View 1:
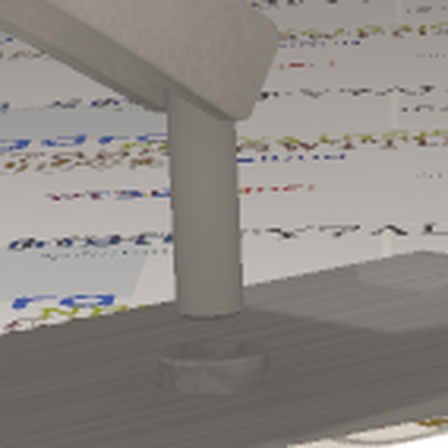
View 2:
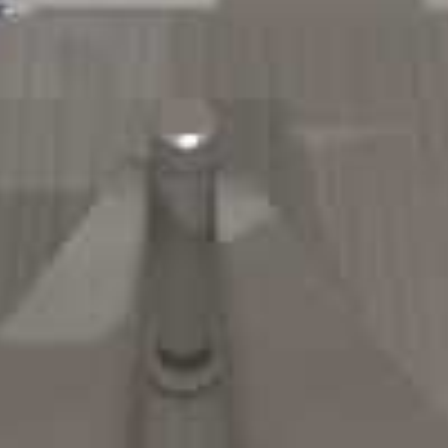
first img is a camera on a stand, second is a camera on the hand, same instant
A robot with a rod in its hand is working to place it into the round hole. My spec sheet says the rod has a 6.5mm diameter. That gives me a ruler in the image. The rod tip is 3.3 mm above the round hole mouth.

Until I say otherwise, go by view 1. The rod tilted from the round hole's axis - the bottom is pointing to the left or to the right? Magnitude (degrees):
0°
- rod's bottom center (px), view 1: (210, 315)
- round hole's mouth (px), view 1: (213, 350)
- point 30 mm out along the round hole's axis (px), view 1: (198, 37)
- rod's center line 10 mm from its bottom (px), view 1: (205, 211)
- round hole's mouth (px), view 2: (185, 348)
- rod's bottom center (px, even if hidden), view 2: (183, 334)
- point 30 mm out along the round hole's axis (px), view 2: (185, 197)
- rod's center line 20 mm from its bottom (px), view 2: (183, 234)
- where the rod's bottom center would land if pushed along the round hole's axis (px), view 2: (183, 348)
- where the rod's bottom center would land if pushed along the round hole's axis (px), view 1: (212, 350)
